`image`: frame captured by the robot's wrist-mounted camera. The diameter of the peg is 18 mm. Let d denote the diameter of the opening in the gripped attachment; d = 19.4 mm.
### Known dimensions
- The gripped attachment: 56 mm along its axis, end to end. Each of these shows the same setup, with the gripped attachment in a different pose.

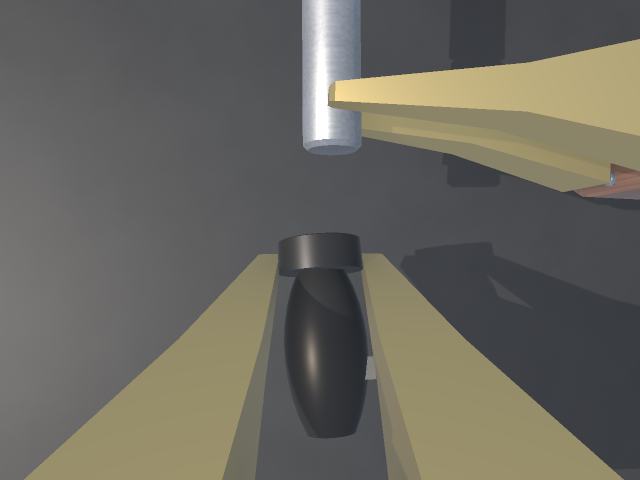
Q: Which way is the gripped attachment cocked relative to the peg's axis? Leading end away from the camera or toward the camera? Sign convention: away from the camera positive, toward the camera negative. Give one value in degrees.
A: 10

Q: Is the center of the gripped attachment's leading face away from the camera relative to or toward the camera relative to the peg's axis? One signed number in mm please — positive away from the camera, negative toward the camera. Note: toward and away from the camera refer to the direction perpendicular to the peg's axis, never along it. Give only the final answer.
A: 4.6

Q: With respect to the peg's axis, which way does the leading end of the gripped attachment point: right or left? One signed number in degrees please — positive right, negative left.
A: -3

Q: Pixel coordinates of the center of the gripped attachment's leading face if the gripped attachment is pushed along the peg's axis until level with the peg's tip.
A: (318, 153)

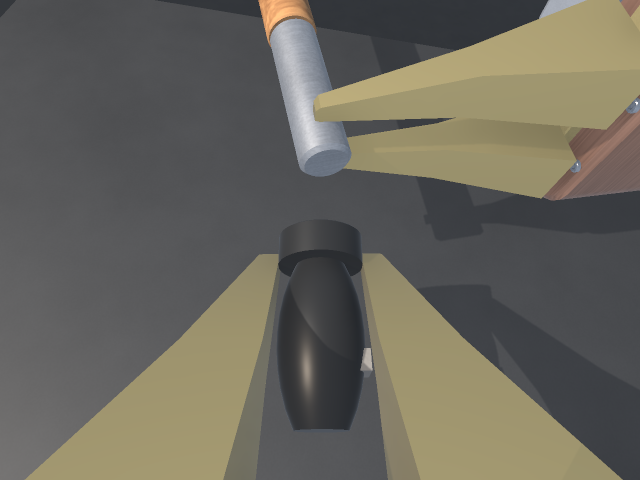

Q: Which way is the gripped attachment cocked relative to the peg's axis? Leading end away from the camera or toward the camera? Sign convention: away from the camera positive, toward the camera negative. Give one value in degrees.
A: 2

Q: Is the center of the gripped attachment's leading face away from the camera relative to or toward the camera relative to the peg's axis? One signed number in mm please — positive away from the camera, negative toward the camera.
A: 3.4

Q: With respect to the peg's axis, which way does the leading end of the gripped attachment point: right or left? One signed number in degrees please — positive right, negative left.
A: 12

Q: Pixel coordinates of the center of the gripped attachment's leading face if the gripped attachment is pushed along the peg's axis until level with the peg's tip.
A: (305, 174)

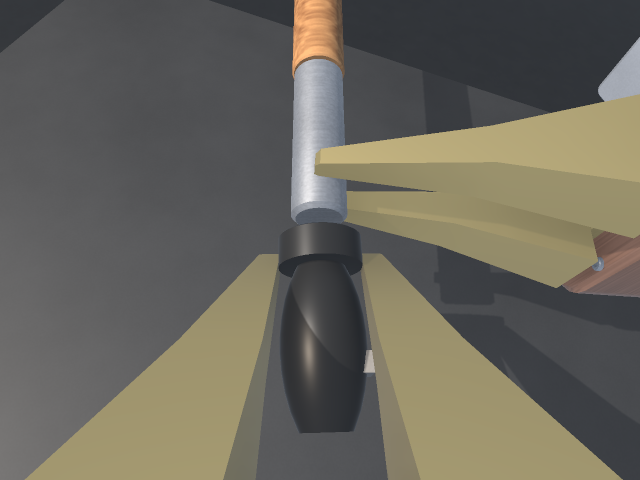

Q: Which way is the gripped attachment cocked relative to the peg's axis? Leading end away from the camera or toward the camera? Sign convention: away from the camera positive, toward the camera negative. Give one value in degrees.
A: -3

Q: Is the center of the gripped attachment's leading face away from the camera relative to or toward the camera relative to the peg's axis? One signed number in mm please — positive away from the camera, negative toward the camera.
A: 3.0

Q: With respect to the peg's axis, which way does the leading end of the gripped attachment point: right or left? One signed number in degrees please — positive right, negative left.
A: -2

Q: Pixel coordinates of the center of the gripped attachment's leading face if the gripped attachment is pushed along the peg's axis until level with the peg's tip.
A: (319, 223)

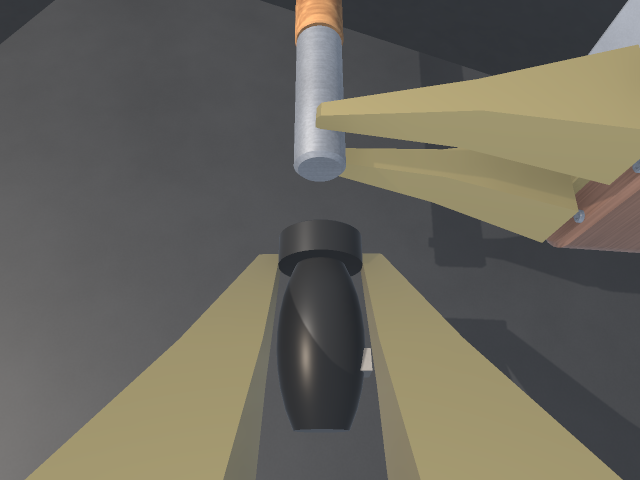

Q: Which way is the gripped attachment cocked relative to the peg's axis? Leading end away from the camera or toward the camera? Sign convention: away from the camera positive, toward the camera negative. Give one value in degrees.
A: 0

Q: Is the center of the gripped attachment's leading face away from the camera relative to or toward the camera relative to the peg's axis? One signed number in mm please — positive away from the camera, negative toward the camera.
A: 0.0

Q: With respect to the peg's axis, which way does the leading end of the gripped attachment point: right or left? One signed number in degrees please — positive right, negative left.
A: 0

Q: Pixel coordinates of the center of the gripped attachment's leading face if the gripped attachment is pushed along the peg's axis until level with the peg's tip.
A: (319, 169)

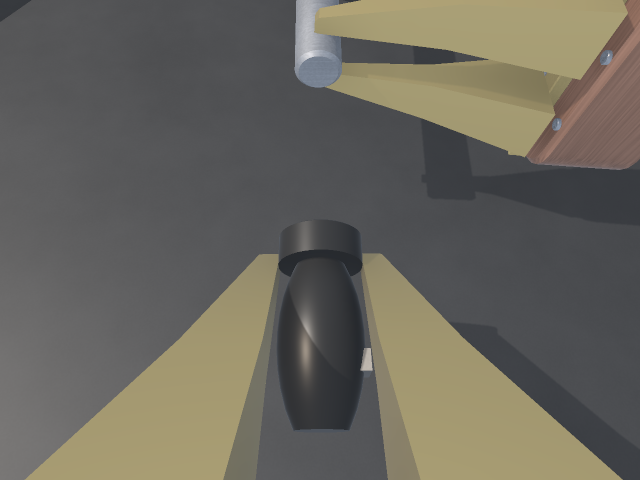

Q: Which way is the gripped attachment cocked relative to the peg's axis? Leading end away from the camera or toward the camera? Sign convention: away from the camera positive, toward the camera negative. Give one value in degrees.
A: -3

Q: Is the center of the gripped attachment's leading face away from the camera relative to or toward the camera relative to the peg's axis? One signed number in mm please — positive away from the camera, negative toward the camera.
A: 5.9

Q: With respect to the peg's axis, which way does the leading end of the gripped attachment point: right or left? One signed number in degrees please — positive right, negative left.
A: 0

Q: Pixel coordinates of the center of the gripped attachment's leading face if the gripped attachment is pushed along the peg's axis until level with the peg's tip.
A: (318, 84)

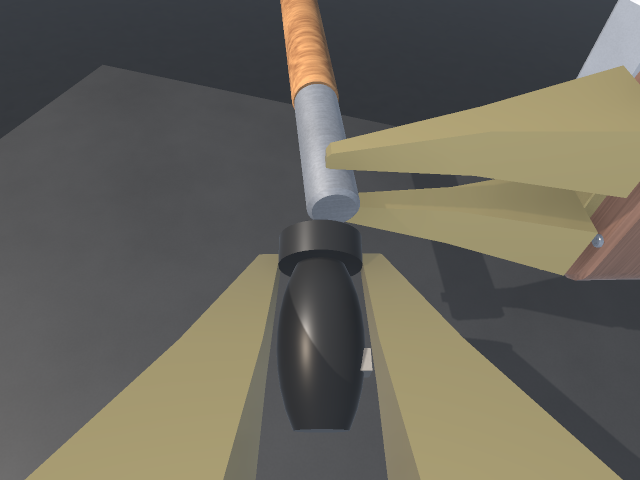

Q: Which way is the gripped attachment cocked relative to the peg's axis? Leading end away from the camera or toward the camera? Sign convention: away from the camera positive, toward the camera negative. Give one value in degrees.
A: -12

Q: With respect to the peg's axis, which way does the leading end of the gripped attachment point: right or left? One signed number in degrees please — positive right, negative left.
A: 7

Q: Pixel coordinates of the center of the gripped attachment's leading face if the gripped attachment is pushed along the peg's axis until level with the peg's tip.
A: (316, 212)

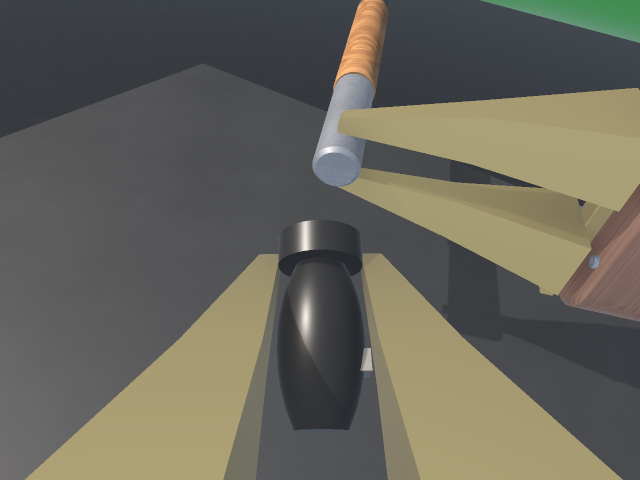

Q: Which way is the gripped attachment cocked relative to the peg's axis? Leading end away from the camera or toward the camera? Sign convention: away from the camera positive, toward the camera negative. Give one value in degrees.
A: -18

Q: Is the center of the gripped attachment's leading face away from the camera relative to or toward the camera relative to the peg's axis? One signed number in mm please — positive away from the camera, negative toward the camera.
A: 2.1

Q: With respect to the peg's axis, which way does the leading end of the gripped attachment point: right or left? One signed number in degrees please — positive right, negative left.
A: -12

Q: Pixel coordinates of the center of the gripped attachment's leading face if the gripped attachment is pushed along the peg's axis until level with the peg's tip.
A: (335, 174)

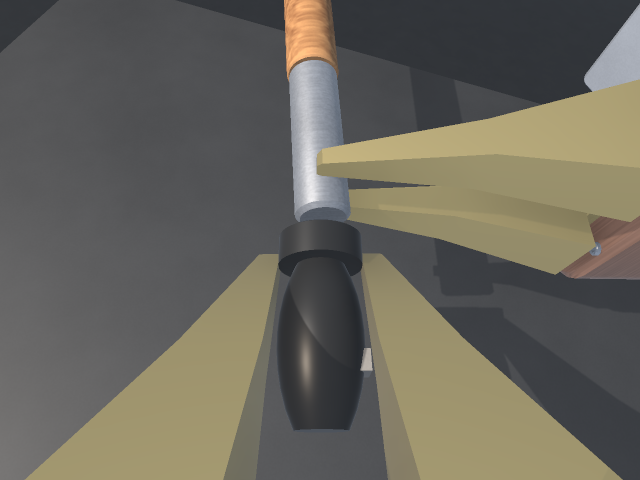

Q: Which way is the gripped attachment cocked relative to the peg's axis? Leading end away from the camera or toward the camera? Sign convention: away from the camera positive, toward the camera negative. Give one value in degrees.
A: 0

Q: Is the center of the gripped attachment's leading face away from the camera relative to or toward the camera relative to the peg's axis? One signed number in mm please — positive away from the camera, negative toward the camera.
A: 1.9

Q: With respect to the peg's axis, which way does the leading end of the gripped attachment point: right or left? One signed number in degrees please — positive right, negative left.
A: 3

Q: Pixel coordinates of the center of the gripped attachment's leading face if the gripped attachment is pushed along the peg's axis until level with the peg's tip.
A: (319, 221)
